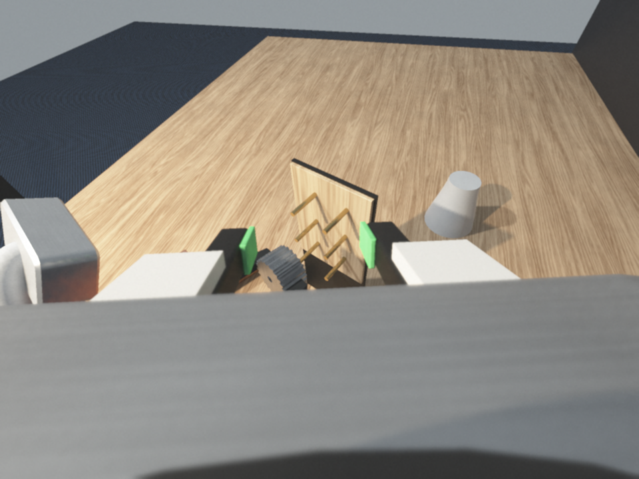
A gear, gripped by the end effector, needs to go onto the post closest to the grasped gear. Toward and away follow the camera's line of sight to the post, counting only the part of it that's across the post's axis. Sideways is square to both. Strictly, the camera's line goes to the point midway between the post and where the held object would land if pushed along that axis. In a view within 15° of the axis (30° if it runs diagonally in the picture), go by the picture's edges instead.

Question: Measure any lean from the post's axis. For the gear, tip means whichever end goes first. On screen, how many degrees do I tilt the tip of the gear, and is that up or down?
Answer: 10°, up
